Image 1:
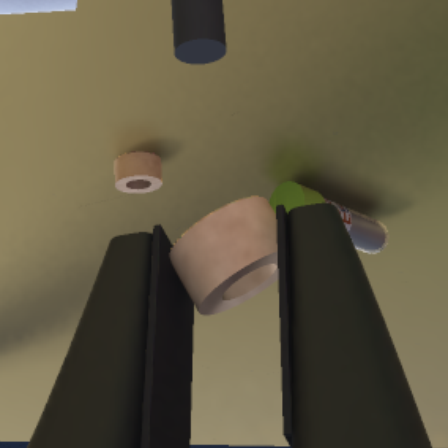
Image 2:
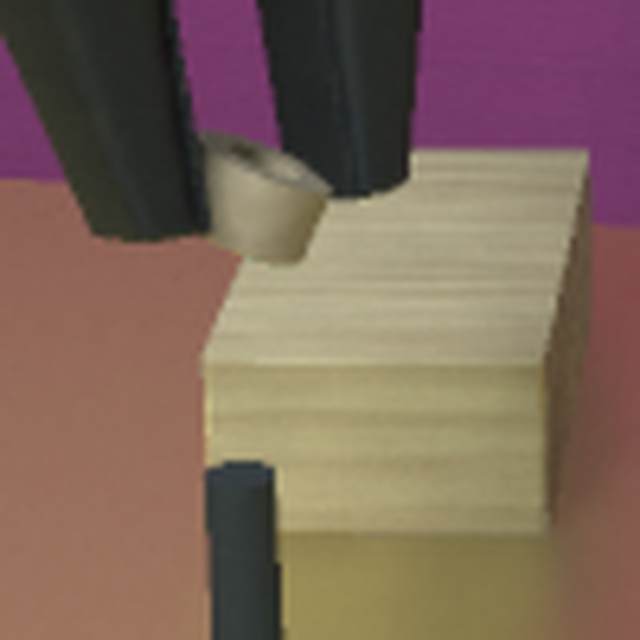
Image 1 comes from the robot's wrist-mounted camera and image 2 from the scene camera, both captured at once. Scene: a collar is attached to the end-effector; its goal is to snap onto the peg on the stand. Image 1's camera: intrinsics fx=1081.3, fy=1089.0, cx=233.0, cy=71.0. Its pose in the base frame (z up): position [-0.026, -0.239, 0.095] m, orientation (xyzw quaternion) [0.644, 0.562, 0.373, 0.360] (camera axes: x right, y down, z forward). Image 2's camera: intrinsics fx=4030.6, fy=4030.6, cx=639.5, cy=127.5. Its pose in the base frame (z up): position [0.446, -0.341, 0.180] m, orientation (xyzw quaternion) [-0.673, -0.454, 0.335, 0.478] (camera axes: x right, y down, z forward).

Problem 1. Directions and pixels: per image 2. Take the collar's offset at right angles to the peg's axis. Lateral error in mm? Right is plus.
1 mm
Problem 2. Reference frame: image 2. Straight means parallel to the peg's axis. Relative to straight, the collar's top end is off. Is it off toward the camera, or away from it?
away
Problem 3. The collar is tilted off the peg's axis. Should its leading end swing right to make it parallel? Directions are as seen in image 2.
yes
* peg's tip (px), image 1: [200, 51]
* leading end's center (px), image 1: [217, 228]
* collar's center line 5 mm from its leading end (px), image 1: [238, 263]
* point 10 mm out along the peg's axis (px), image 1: [205, 120]
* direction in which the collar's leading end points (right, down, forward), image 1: [-0.50, -0.76, 0.41]
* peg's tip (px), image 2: [239, 474]
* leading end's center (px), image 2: [233, 234]
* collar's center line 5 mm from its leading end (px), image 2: [253, 187]
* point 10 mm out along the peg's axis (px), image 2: [234, 377]
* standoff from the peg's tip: 0.024 m
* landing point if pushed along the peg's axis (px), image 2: [245, 474]
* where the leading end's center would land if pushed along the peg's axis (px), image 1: [205, 52]
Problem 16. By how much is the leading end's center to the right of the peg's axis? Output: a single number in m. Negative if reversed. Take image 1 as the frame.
0.001
